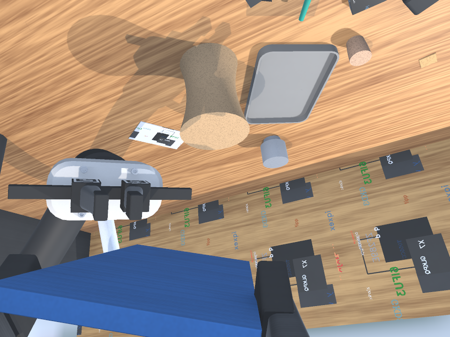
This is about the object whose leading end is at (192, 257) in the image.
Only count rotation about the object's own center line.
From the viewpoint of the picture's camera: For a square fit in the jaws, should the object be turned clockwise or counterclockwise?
Counterclockwise

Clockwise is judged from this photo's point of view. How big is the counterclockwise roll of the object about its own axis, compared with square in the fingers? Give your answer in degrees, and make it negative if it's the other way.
-7

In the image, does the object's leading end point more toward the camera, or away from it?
Away

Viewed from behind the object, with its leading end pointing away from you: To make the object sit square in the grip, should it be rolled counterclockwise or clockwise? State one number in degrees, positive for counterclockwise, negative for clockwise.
7
